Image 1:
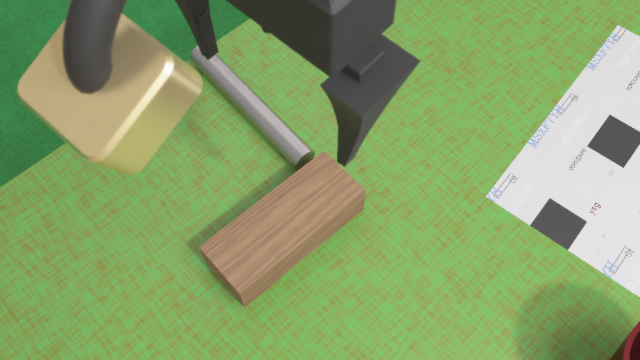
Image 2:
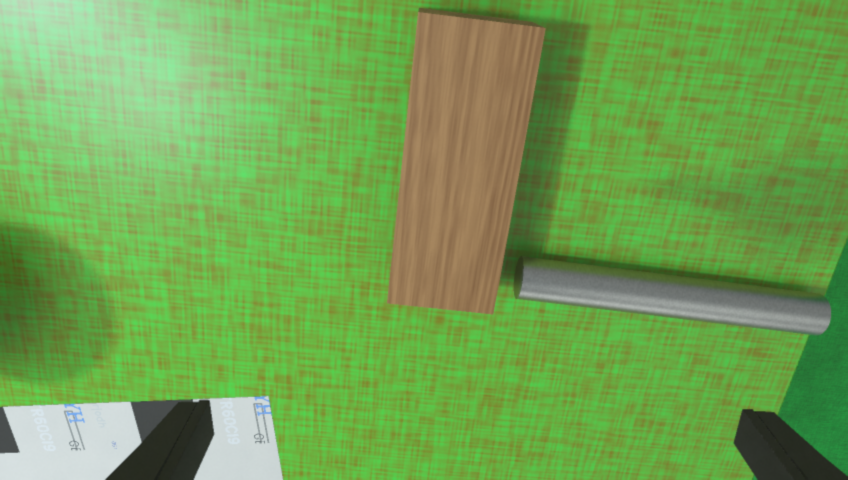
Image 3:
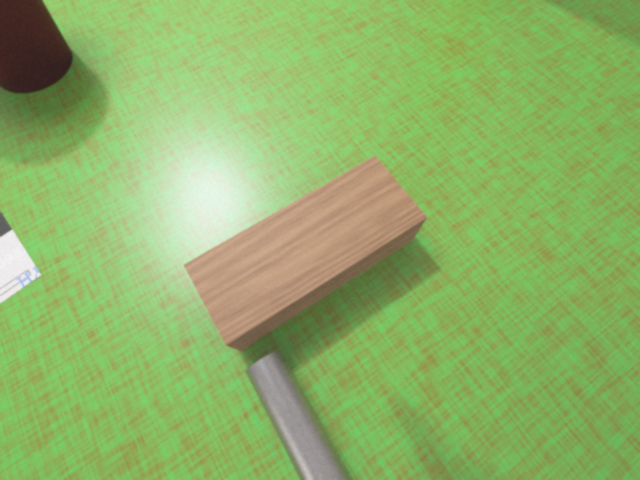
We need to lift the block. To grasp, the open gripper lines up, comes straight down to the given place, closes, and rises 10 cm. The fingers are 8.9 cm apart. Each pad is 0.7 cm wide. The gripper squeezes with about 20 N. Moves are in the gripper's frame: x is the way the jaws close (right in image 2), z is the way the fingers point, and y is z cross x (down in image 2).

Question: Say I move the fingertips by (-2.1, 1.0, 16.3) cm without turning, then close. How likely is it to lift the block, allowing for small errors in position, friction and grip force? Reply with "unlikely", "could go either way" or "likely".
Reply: could go either way

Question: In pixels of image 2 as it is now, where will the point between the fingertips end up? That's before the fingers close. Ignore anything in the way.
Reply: (393, 183)

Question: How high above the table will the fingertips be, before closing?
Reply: 0.6 cm

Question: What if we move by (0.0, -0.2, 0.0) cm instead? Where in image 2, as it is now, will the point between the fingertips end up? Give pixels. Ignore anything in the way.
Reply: (476, 409)

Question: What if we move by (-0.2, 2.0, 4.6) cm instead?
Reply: (448, 366)

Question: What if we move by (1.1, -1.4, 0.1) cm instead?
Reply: (549, 346)

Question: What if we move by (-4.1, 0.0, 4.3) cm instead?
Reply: (283, 297)

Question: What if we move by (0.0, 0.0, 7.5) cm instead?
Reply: (455, 245)
